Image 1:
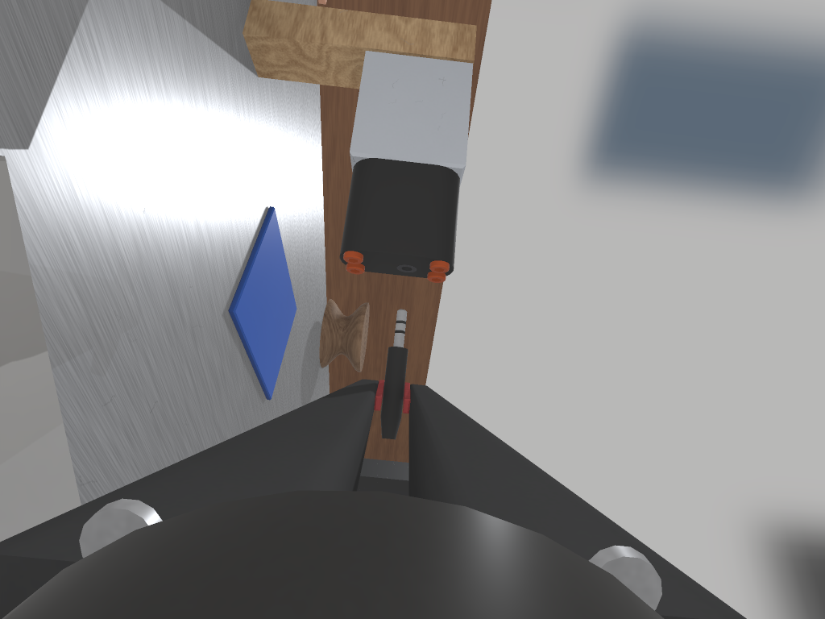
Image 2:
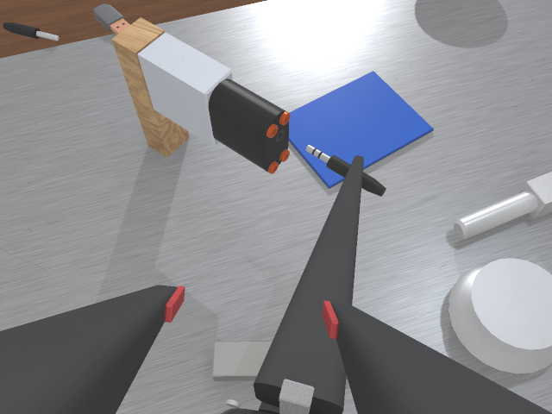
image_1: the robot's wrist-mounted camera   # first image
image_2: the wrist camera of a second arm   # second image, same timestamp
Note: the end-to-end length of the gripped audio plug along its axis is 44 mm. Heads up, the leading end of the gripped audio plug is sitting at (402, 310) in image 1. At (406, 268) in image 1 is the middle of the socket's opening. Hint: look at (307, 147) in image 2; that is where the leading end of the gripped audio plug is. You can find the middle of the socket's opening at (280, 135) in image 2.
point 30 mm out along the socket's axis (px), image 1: (398, 350)
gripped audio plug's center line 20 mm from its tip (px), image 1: (396, 366)
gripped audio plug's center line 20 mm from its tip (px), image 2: (340, 167)
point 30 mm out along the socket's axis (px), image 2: (329, 165)
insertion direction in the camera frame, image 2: [-0.79, -0.51, 0.33]
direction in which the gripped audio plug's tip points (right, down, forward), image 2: [-0.79, -0.51, 0.33]
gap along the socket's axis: 15.0 mm
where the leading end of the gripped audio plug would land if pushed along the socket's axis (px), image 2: (282, 133)
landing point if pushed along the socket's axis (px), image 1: (406, 271)
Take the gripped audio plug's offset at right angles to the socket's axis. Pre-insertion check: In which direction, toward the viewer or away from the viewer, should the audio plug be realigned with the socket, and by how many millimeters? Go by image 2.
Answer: Toward the viewer, 1.3 mm
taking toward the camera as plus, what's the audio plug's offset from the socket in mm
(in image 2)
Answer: -1.3 mm
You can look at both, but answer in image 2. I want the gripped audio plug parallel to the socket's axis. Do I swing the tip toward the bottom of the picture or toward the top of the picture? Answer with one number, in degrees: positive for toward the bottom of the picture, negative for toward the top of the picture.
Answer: 0
